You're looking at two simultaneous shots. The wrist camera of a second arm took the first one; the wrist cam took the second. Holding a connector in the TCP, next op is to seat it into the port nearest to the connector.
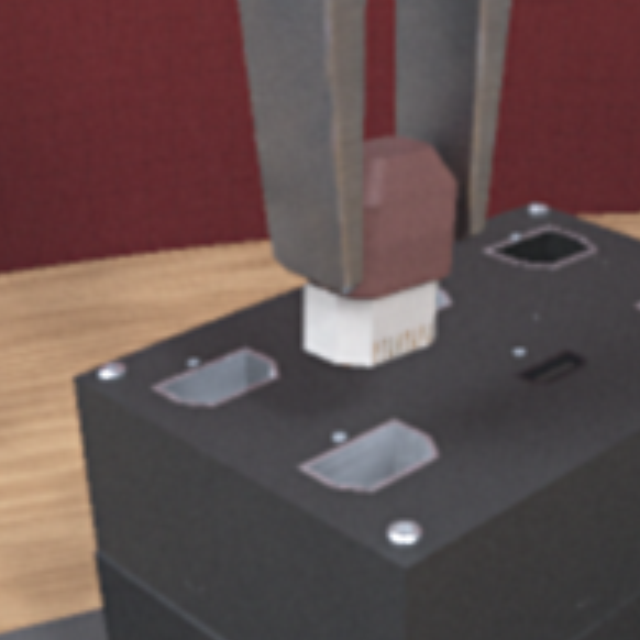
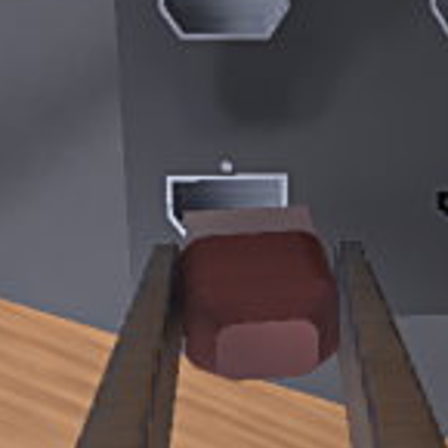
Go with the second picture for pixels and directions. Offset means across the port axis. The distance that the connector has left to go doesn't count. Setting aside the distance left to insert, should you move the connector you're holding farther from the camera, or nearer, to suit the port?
Farther

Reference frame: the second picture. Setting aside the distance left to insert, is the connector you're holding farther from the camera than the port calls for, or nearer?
Nearer

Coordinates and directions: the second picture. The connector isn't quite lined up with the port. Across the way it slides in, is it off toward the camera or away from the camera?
toward

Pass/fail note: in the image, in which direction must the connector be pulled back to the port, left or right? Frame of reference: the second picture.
Left

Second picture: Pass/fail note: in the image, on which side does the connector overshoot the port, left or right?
Right

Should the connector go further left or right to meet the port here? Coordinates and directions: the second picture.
left

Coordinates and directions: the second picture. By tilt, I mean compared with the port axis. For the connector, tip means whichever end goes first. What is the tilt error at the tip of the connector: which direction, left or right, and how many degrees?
Left, 3°

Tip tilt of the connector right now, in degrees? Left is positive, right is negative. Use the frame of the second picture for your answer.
+3°

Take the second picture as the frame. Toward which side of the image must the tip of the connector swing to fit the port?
Right
